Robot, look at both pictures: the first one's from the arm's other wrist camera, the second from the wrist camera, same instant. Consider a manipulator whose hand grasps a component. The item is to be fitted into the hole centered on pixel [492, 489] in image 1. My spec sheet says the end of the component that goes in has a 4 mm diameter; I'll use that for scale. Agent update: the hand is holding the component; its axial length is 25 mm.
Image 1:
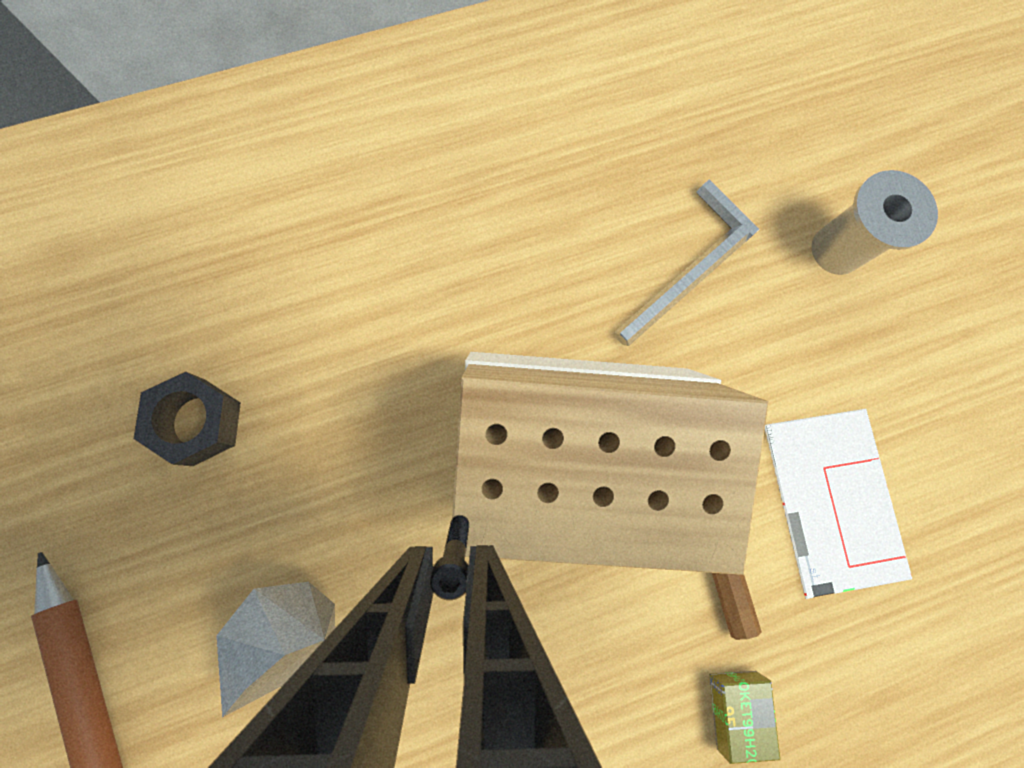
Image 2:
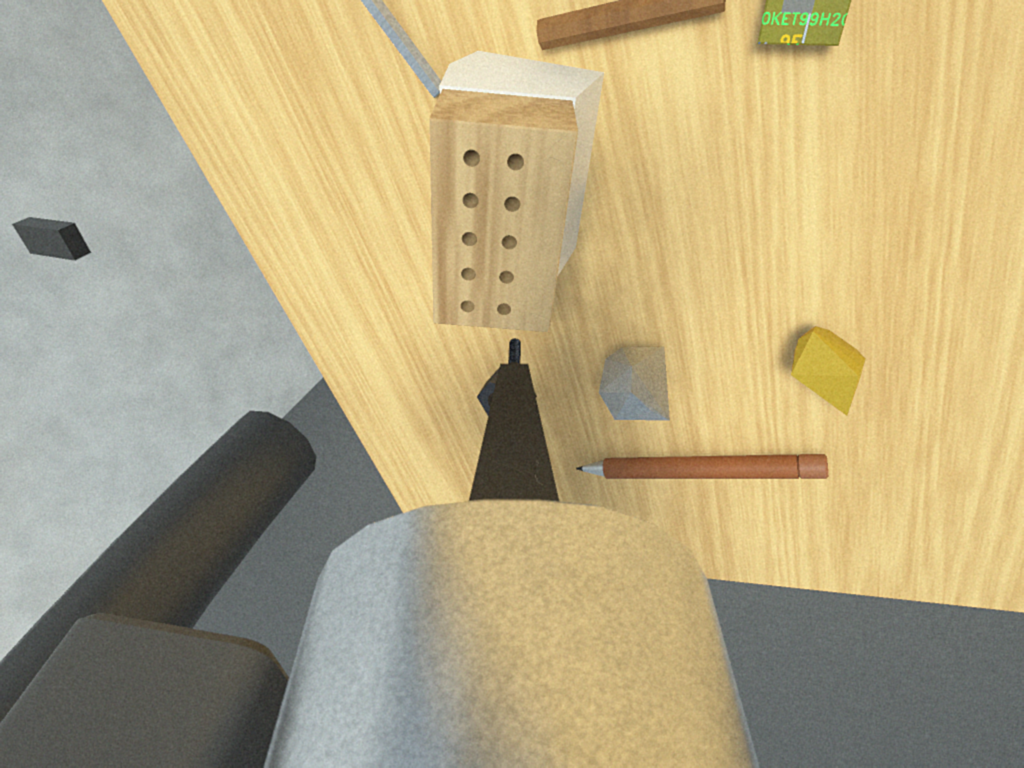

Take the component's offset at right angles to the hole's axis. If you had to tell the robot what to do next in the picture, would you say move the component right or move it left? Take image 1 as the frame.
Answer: I'd say move it right.
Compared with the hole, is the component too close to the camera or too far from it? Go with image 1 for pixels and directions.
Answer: Too far
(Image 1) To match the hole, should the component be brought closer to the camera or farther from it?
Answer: Closer
